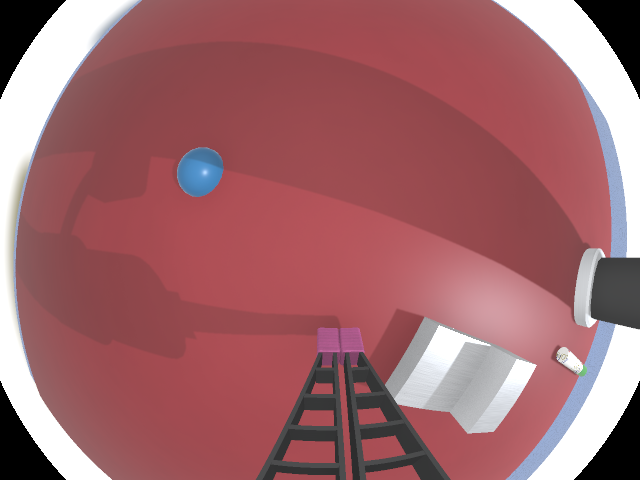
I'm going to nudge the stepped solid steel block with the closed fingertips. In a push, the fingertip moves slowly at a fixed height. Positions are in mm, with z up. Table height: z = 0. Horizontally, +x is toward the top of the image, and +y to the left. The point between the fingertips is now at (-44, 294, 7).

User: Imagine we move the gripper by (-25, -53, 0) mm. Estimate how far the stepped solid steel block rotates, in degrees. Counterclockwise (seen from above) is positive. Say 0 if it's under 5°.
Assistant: 0
